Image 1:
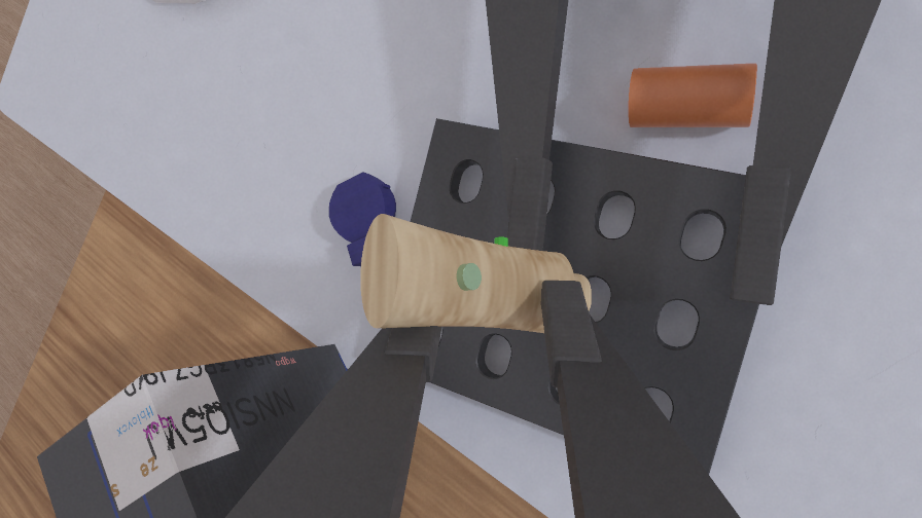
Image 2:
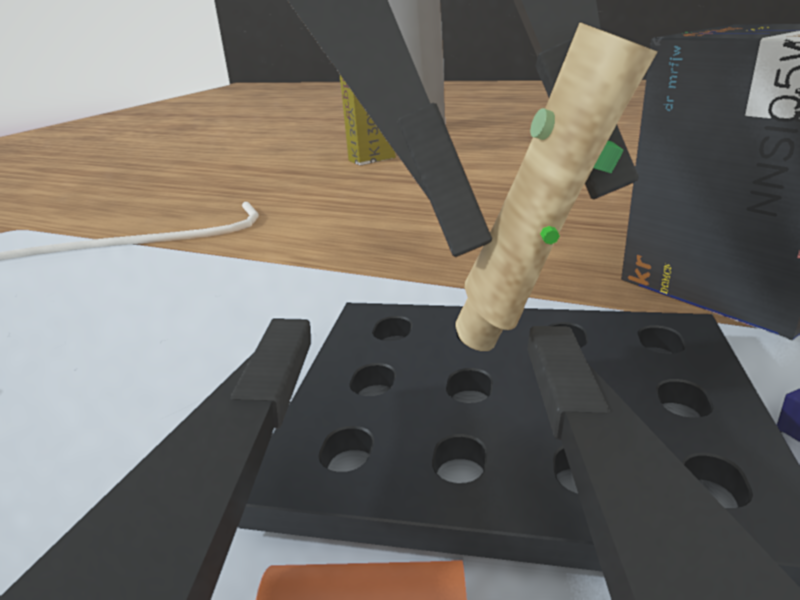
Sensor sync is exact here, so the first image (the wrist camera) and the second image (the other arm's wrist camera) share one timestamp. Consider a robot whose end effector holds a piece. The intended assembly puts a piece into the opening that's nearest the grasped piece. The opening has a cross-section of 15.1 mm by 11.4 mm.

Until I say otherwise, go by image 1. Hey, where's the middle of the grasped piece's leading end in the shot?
(577, 296)

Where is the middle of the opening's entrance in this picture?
(591, 299)

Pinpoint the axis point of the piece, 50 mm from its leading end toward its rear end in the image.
(460, 280)

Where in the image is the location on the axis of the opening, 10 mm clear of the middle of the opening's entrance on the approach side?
(585, 300)

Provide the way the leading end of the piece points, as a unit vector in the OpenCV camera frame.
[0.69, 0.12, 0.71]

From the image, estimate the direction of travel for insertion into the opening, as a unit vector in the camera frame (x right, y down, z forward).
[0.38, 0.04, 0.92]

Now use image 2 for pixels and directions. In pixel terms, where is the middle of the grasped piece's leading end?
(474, 335)

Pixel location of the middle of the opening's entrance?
(469, 384)

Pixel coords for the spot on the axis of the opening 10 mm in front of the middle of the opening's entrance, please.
(469, 353)

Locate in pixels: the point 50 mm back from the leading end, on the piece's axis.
(562, 151)

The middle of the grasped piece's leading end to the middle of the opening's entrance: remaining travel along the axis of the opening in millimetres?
16.2 mm

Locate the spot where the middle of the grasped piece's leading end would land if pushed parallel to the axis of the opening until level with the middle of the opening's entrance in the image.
(474, 387)

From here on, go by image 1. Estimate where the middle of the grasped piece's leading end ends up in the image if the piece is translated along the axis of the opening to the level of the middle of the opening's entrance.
(587, 295)

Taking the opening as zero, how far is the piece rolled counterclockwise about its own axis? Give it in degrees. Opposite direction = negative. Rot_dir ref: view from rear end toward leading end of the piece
19

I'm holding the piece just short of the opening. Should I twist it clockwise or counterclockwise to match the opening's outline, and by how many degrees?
Clockwise, 19 degrees.

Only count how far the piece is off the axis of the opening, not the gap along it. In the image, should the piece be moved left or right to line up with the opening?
Right

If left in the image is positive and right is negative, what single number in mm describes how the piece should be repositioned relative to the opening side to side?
-1.0 mm

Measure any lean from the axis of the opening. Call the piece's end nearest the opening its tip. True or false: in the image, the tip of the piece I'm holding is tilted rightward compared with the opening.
True

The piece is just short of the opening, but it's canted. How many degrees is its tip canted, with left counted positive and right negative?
-21°

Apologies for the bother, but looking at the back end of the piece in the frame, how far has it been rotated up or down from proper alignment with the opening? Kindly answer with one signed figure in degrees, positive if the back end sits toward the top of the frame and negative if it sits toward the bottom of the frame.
+5°

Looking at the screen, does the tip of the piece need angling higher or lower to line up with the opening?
Higher

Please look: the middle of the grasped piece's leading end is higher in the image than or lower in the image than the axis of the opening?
higher

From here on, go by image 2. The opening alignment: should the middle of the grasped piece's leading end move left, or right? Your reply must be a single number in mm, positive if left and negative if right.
1.3

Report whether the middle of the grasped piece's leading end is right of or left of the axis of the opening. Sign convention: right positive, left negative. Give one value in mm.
1.3

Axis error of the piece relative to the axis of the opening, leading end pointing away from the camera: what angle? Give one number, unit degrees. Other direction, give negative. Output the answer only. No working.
1
